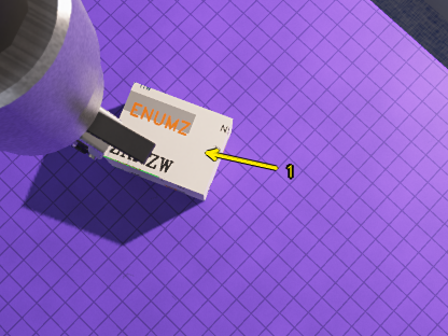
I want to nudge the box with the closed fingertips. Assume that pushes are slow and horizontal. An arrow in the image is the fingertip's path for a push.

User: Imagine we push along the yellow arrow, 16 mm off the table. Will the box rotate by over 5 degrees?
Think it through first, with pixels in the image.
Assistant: The push goes from (275, 168) to (207, 152).
In the image, it goes mostly left.
The center of mass is at (170, 143).
The push's line passes through the center of mass.
Pushing left, through the center of mass, slides it with almost no turn.
Answer: No
